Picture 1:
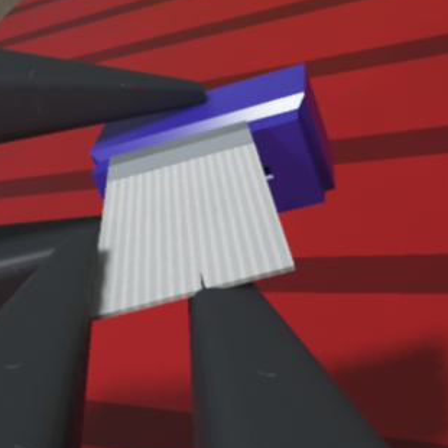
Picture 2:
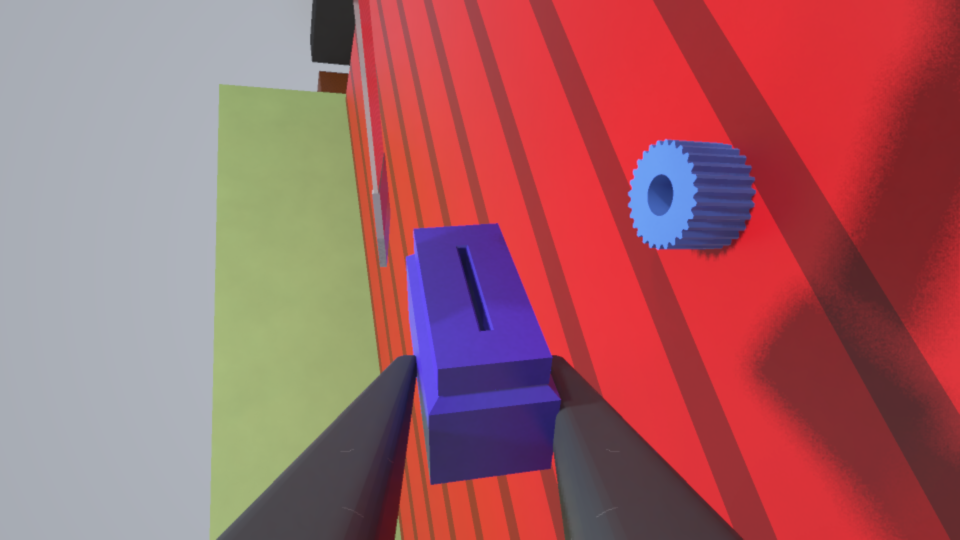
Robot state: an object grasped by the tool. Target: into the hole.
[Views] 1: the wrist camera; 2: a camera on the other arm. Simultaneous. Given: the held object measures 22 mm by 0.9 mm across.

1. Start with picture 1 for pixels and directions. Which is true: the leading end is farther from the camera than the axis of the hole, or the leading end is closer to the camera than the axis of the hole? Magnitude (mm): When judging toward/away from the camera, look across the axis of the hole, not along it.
11 mm closer

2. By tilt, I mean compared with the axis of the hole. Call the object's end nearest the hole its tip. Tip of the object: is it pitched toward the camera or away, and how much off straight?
Away, 6.8°

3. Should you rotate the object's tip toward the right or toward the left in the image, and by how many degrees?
Toward the right, 7.9°

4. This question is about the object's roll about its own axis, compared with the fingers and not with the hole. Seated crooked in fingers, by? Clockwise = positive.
-17.9°

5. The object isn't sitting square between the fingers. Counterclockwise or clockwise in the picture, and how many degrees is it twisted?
Counterclockwise, 17.9°

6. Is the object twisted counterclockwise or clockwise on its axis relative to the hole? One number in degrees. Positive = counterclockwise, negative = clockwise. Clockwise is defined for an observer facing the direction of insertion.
-3.7
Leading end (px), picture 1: [178, 141]
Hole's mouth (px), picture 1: [205, 188]
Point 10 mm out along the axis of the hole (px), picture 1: [199, 216]
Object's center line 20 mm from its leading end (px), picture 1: [182, 191]
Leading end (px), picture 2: [385, 237]
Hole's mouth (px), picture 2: [472, 283]
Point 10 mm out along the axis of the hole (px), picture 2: [474, 229]
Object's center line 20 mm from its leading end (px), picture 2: [372, 97]
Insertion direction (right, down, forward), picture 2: [-0.03, 0.83, 0.56]
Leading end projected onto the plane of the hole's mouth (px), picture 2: [389, 286]
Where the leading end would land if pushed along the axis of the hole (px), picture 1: [185, 118]

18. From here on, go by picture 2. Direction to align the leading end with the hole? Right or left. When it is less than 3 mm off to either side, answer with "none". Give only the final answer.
Right
